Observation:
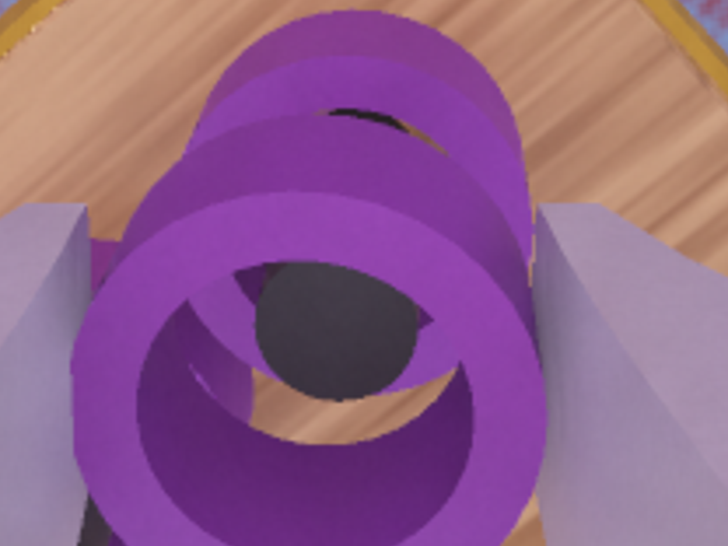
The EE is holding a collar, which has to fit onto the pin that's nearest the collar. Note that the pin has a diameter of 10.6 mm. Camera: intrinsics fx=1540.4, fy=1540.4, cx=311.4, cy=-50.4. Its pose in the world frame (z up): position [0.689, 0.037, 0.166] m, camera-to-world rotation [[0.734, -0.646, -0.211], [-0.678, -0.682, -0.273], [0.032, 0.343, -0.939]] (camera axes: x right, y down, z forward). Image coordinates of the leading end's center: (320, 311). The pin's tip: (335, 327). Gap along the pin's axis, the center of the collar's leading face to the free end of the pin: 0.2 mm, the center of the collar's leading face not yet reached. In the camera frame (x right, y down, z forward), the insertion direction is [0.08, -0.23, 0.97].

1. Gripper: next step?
It's lined up and straight, so slide it straight on.
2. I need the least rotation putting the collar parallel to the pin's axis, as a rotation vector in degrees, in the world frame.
[0, 0, 0]
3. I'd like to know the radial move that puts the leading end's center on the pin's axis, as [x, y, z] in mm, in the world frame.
[0.0, -1.5, 0.2]
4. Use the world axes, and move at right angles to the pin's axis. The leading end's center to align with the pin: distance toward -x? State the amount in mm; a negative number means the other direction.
0
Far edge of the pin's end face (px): (325, 400)
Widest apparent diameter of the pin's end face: 164 px
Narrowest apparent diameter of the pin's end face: 149 px
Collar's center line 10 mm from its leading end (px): (307, 391)
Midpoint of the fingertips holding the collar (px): (311, 325)
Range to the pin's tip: 10.2 cm
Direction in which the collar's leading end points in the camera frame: [0.08, -0.24, 0.97]
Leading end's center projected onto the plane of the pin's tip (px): (320, 310)
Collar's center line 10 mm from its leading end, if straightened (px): (307, 390)
